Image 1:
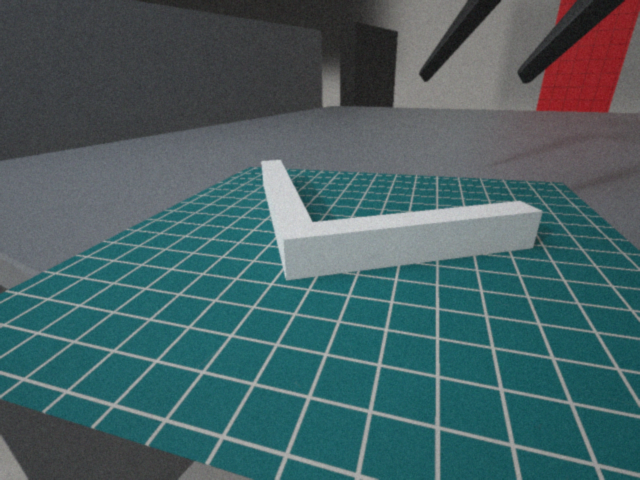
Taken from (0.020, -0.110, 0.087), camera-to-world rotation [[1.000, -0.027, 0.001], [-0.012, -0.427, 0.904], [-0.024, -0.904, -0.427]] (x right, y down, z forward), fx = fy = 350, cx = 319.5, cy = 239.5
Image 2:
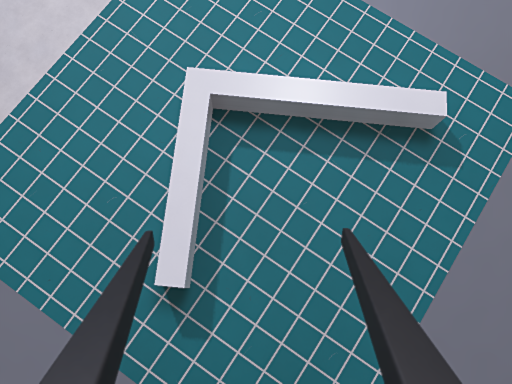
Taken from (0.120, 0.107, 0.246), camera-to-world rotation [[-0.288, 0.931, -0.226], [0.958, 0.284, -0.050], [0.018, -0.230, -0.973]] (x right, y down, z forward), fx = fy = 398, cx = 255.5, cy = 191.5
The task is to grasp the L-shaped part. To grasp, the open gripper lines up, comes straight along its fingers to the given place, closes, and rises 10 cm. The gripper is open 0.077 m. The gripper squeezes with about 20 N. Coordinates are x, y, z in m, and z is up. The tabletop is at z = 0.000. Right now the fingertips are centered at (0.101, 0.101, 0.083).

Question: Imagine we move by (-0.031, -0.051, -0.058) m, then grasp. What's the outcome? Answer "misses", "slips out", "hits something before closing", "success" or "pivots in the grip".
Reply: misses

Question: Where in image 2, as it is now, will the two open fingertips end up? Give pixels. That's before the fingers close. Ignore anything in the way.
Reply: (111, 171) and (245, 170)

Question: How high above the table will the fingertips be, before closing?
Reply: 0.025 m

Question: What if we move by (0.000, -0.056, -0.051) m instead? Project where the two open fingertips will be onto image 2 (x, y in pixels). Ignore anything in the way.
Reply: (78, 218) and (221, 216)

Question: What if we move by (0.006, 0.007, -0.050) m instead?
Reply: (184, 264) and (330, 261)

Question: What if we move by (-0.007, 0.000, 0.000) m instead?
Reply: (159, 221) and (345, 219)

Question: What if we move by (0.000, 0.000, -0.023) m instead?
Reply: (164, 242) and (330, 240)

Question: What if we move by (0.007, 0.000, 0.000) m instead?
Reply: (147, 254) and (337, 251)

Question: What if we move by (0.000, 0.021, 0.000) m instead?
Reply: (201, 252) and (390, 249)

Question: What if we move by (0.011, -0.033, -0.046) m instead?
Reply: (106, 249) and (254, 247)
